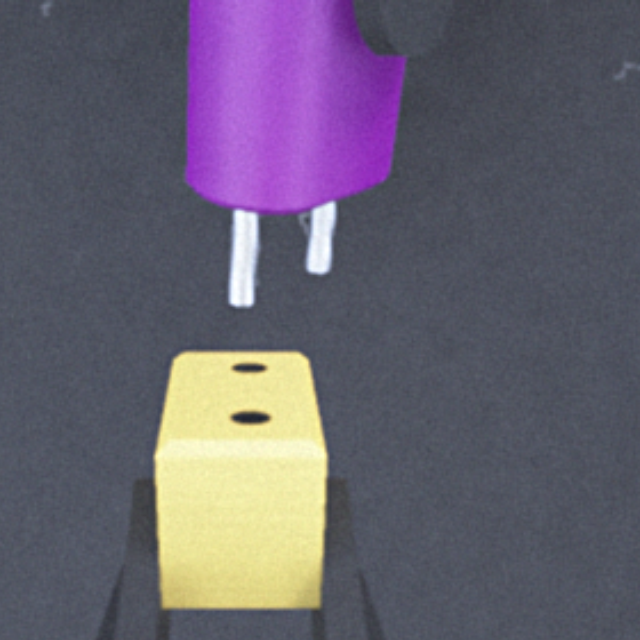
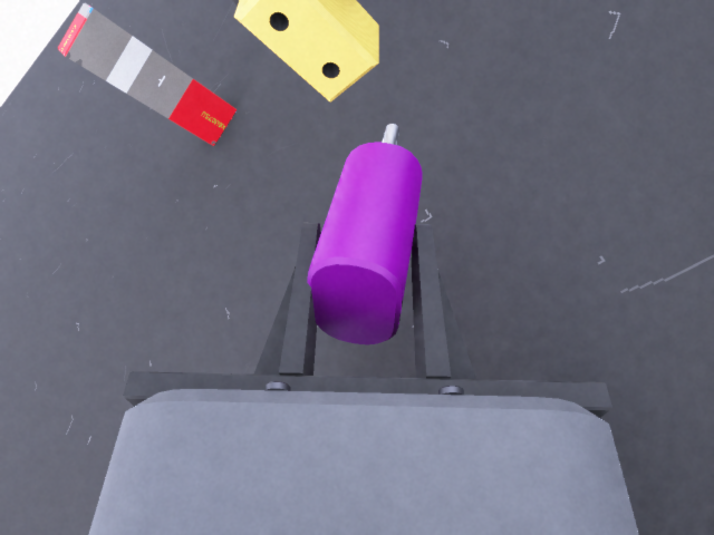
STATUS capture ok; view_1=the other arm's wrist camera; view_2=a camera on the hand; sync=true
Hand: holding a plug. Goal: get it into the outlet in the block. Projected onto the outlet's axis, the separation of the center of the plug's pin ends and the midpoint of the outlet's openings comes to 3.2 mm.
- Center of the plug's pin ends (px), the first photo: (280, 285)
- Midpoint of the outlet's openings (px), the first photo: (249, 391)
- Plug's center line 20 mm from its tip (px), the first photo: (290, 161)
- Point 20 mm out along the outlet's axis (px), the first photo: (250, 230)
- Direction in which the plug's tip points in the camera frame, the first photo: [-0.05, 0.78, 0.63]
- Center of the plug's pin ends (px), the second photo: (391, 154)
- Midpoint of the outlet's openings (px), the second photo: (306, 47)
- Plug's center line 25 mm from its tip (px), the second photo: (378, 205)
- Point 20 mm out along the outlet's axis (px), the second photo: (299, 92)
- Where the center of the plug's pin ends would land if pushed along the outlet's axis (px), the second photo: (390, 147)
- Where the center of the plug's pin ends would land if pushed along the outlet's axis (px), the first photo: (280, 304)
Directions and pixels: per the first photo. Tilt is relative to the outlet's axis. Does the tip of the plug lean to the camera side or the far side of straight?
It leans to the far side, by 11°.
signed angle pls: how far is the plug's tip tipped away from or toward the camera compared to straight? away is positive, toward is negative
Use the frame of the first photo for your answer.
+11°
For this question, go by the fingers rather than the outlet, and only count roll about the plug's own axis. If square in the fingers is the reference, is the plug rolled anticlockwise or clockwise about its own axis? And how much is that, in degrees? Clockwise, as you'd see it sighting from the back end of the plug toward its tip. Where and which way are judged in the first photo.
0 degrees
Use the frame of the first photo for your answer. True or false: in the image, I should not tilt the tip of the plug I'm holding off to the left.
True
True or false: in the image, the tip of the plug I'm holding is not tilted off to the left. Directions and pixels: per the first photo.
False
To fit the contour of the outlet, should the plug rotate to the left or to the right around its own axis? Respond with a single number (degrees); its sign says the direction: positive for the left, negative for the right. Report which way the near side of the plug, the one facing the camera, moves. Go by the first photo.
-42
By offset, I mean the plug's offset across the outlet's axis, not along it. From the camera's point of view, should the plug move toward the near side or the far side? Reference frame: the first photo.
Toward the near side.
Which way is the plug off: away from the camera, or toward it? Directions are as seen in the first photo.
away
